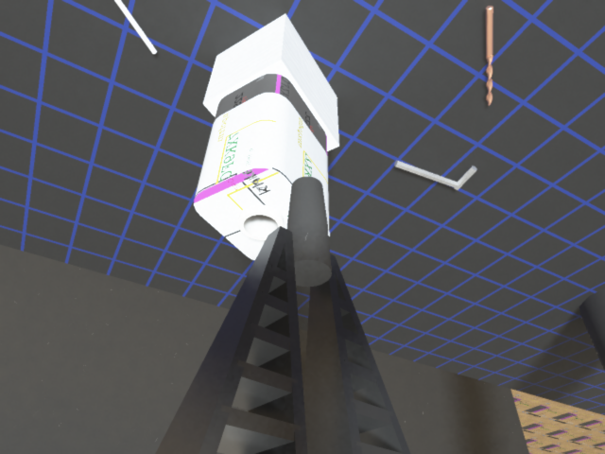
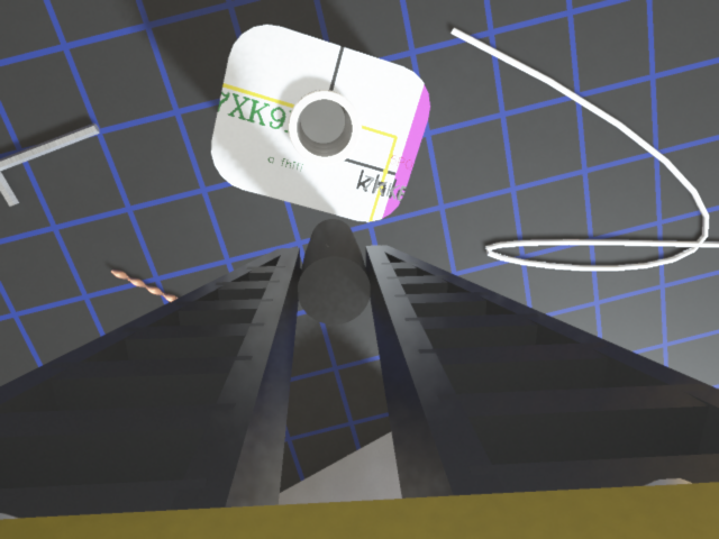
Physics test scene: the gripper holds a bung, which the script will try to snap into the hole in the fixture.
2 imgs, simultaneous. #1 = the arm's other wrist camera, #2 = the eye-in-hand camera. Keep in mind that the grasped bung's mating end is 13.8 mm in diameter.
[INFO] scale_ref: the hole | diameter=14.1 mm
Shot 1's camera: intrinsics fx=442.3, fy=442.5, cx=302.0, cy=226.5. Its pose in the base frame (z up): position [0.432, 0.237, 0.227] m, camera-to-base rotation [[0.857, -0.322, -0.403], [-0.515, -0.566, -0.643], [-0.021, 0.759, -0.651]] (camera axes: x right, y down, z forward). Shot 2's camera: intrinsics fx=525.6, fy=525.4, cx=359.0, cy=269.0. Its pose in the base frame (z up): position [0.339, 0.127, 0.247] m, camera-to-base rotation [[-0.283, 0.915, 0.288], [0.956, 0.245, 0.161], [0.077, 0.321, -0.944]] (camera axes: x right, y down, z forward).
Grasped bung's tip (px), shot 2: [332, 239]
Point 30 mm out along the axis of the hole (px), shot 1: [254, 290]
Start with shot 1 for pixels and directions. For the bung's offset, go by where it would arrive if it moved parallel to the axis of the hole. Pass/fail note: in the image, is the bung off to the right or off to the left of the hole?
Off to the right
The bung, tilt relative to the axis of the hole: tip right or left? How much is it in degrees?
Left, 1 degree
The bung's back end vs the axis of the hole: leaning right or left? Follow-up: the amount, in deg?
Right, 1 degree
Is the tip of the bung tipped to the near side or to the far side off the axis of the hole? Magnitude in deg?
0 degrees
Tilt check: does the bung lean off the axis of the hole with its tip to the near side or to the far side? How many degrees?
0 degrees
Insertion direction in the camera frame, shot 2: [-0.08, -0.32, 0.94]
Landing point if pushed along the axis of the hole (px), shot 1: [307, 187]
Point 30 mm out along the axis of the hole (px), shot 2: [326, 138]
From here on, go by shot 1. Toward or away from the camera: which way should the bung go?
Away from the camera
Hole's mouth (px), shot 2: [324, 128]
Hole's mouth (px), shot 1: [260, 226]
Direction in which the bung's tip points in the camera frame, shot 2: [-0.06, -0.33, 0.94]
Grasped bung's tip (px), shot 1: [307, 187]
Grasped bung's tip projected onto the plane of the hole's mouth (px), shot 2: [332, 239]
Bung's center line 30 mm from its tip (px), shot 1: [307, 254]
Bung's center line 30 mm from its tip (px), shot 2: [333, 278]
